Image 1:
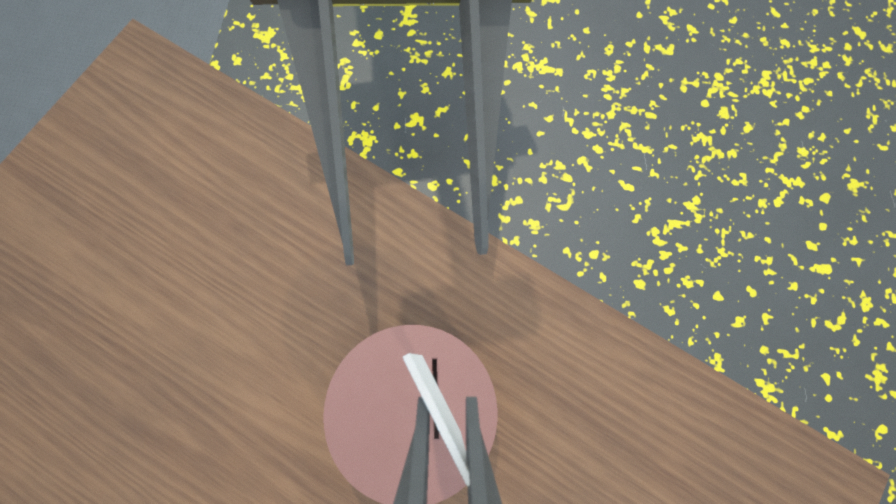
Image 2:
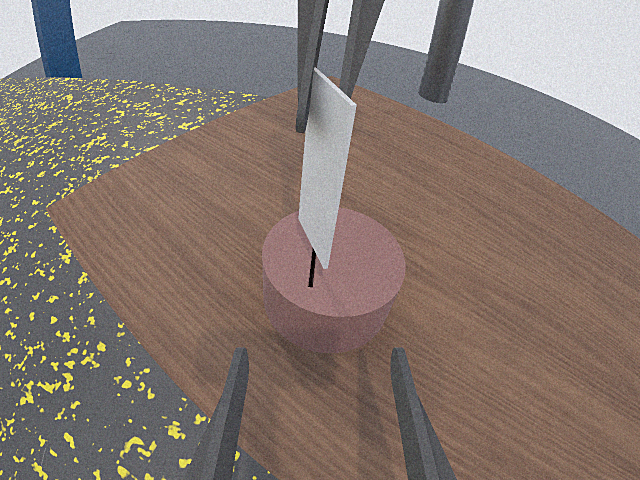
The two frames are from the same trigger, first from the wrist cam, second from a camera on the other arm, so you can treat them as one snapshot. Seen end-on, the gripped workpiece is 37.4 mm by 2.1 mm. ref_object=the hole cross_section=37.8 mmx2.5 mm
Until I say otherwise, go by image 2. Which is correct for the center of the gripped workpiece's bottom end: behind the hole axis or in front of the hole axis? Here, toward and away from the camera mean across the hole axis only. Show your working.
Tip at (312, 242), hole at (313, 260)
Gap along the axis ≈ 17.7 mm
Pushed straight in, it lands at (309, 263)
Its miss has a component of 4.5 px toward the viewer
Scale that way ≈ 1.35 px/mm
Offset = 4.5 / 1.35 = 3.3 mm
=> in front
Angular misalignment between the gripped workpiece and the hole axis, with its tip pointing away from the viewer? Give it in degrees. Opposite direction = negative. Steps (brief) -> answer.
If it were straight, the gripped workpiece would be seen about 44° from end-on
It's seen about 43° from end-on
Its back end leans 44 - 43 = 1° toward the viewer, so its tip points away from the viewer
=> 1
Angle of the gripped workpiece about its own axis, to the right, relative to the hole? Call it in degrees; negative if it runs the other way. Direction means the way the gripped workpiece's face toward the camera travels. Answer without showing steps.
26
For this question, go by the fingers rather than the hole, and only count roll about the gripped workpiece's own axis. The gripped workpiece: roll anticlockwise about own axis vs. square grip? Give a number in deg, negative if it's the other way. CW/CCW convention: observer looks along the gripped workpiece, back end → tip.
28
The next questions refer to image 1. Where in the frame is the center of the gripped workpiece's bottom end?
(438, 393)
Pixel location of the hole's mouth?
(435, 398)
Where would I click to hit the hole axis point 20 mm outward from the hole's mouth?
(434, 402)
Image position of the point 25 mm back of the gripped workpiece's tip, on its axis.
(438, 398)
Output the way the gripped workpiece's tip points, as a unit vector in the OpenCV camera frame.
[-0.01, 0.23, 0.97]
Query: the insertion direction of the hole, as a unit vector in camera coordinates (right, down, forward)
[-0.01, 0.22, 0.98]
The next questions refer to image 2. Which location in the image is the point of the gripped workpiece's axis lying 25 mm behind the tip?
(316, 206)
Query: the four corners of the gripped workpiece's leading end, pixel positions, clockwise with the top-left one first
(298, 219), (301, 218), (327, 268), (323, 269)
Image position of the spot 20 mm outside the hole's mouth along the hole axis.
(316, 235)
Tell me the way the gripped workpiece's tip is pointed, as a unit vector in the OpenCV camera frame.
[-0.10, 0.69, 0.72]
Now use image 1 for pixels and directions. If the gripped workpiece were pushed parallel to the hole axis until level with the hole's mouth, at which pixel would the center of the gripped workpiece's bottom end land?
(439, 390)
